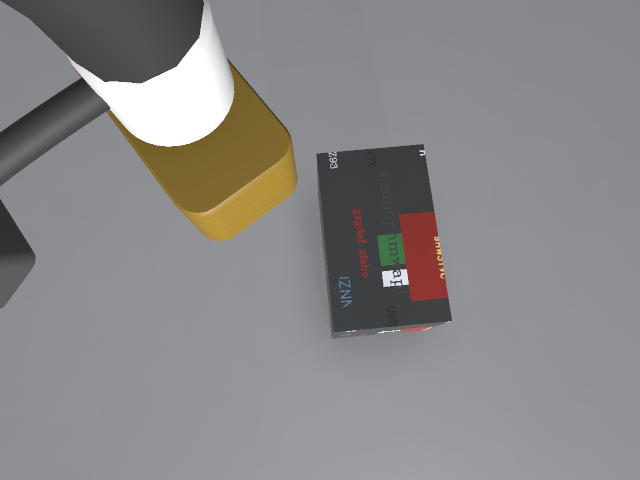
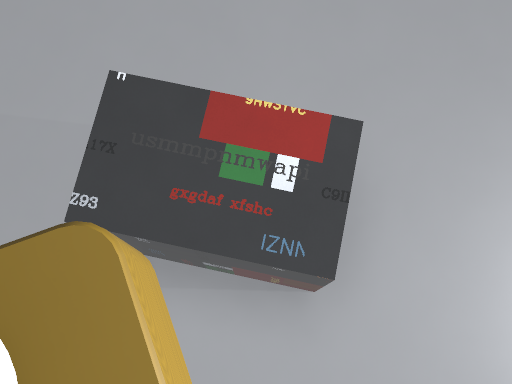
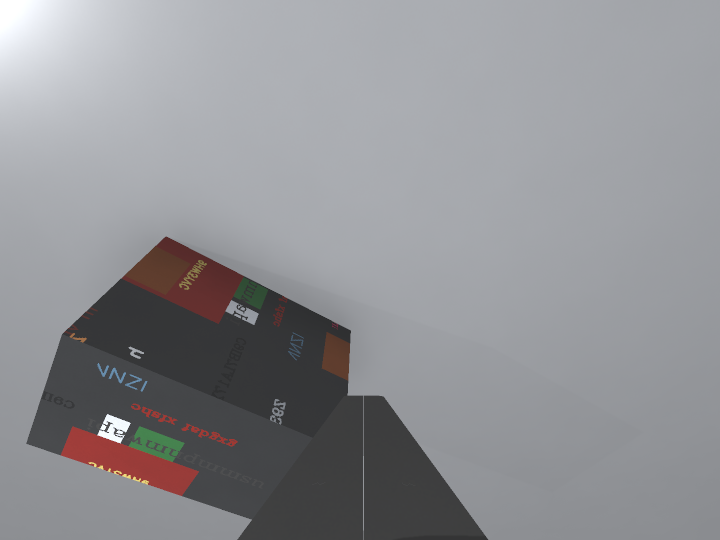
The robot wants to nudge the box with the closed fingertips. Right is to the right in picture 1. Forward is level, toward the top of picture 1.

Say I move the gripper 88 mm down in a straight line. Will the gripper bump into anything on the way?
No
